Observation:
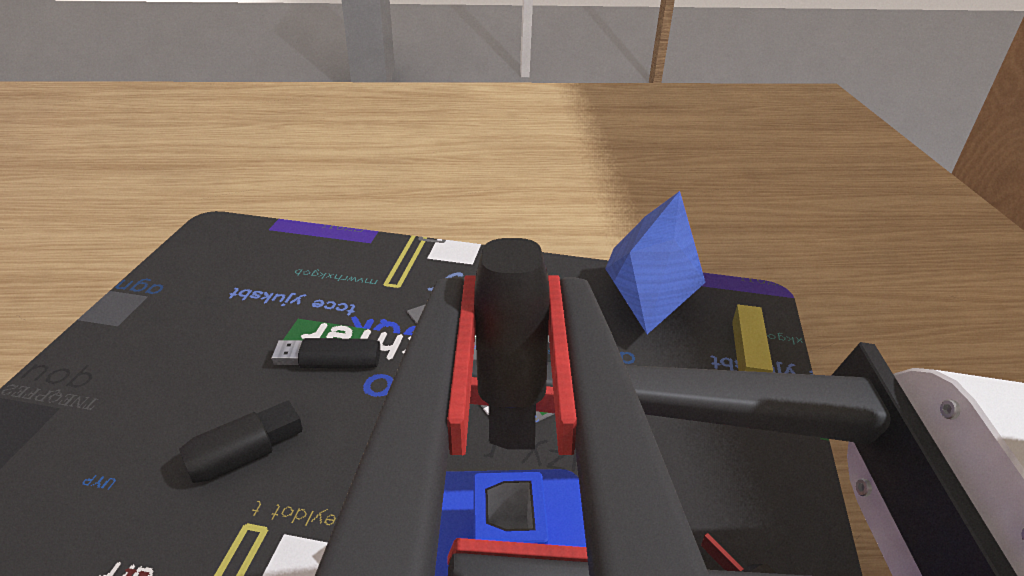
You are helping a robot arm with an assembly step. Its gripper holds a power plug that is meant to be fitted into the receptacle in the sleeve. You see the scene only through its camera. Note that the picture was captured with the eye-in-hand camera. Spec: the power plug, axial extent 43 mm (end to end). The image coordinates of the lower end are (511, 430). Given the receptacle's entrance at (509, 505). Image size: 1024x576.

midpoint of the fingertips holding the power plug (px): (511, 290)
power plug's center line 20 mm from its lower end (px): (511, 356)
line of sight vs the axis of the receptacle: 35.5 deg
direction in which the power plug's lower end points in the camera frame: [0.00, 0.86, 0.51]
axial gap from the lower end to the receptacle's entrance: 25.3 mm
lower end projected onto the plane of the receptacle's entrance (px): (509, 501)
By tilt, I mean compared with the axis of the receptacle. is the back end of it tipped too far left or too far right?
left
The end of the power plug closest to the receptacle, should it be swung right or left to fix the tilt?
It should be swung left.
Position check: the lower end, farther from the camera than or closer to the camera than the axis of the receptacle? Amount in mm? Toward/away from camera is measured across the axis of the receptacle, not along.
1.1 mm farther
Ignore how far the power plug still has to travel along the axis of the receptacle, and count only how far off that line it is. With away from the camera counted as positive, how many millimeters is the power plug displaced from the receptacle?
1.1 mm
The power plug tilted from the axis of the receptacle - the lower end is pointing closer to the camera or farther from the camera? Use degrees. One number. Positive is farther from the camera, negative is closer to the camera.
-6.0
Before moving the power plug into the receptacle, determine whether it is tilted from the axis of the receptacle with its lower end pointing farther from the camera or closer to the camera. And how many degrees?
6.0 deg closer
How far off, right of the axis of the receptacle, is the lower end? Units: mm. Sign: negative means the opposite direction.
-0.2
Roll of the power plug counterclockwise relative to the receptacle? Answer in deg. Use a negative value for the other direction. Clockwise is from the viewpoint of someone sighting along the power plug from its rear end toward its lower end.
-2.9
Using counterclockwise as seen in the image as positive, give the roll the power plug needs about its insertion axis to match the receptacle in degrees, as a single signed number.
2.9
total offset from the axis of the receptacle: 1.1 mm
